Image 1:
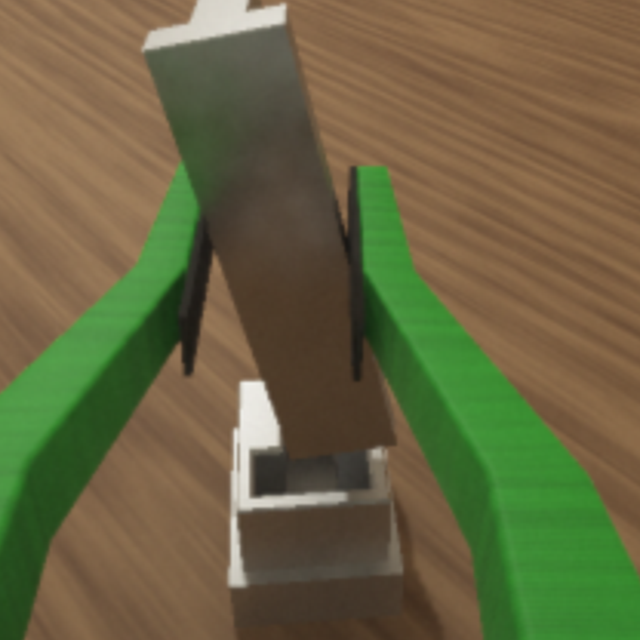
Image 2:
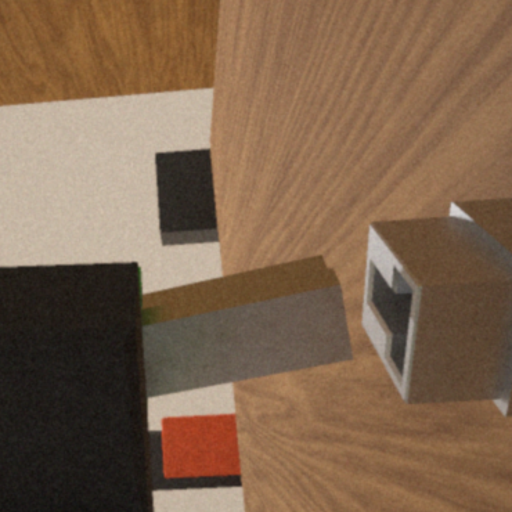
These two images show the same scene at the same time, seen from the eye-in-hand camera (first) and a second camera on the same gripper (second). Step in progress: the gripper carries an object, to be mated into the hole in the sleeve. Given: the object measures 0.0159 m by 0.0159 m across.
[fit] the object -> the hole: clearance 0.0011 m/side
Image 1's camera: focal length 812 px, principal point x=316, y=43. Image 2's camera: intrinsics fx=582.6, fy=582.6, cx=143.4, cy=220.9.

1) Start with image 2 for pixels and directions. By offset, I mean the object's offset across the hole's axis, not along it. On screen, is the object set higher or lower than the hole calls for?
higher

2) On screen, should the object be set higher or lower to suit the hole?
lower

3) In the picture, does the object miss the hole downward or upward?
It misses upward in the picture.

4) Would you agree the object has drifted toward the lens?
Yes

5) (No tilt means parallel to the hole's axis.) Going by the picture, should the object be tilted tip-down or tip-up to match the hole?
tip-down

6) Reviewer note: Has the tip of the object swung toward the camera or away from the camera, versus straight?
The tip has swung 8° toward the camera.

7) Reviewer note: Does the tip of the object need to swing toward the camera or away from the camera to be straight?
The tip needs to swing 8° away from the camera.
